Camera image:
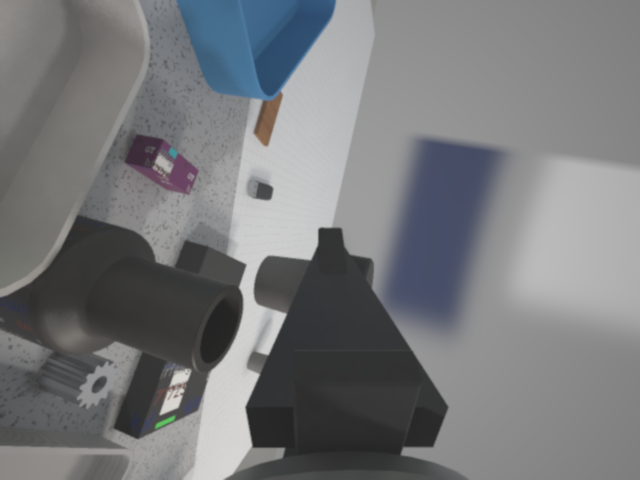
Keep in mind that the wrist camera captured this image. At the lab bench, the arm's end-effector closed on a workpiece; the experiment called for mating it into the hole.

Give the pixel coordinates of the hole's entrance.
(221, 328)

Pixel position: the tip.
(266, 280)

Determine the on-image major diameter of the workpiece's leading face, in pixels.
51 px

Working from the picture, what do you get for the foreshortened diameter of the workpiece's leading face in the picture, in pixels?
21 px

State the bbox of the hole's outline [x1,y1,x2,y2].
[200, 294, 239, 363]

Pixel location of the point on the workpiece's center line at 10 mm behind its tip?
(287, 284)

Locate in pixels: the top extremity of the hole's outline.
(233, 294)

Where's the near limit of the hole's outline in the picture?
(204, 326)

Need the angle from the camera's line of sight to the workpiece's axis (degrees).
66°

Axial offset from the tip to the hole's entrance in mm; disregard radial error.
3.2 mm

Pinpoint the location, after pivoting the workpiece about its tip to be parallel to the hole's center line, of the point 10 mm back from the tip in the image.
(287, 286)

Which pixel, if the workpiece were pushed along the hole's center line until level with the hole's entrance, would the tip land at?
(259, 278)

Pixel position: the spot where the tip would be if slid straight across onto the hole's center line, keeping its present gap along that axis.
(229, 330)

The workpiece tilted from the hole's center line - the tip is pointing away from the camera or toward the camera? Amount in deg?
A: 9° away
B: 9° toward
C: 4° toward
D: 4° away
D

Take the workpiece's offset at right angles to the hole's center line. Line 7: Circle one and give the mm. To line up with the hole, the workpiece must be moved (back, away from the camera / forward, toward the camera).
Forward, toward the camera, 18.6 mm

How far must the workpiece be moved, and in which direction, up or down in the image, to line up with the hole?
22.4 mm down

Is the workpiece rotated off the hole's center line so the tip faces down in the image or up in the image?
Down

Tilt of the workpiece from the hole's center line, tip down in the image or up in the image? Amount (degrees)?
Down, 3°
